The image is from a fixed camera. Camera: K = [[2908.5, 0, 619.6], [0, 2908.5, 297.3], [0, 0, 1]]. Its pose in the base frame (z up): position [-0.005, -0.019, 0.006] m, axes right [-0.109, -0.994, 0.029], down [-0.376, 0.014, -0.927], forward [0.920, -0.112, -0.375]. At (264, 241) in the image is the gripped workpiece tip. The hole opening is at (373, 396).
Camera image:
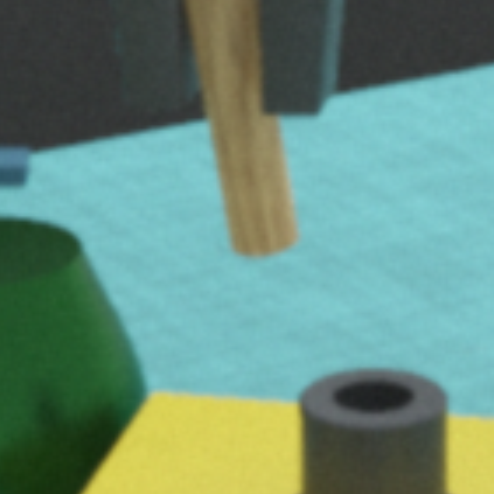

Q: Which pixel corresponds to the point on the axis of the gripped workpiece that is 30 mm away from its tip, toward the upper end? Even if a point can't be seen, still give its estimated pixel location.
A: (230, 43)

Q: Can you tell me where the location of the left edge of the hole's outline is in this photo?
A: (332, 397)

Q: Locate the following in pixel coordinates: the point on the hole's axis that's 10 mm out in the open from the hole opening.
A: (373, 332)

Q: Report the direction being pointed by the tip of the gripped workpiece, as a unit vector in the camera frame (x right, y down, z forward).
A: [0.10, 0.88, 0.47]

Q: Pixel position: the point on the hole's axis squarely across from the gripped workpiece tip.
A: (373, 228)

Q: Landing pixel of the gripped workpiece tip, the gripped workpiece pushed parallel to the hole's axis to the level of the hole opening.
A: (267, 410)

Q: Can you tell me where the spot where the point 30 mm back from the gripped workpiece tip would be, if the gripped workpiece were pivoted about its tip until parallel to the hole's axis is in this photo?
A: (261, 34)

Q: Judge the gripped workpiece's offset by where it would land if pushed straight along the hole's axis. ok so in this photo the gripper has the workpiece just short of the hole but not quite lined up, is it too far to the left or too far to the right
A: too far to the left

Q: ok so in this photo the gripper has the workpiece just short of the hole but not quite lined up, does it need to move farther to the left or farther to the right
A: farther to the right

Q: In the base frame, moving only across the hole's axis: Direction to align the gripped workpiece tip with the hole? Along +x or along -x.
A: +x

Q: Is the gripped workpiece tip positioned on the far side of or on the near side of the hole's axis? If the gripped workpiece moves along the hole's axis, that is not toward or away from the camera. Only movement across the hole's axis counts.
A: near side

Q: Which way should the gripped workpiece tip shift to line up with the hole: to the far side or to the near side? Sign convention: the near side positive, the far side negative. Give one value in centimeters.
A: -0.45

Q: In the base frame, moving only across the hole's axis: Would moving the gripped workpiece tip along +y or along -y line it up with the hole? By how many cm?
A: -y, 1.52 cm

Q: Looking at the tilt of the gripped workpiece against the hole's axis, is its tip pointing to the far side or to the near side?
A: far side

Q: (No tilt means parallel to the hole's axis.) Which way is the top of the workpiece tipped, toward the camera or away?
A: toward

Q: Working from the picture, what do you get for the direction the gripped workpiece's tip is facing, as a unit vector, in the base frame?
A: [0.10, -0.14, -0.99]

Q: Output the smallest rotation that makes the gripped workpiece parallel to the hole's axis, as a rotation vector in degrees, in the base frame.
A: [8, 6, 0]
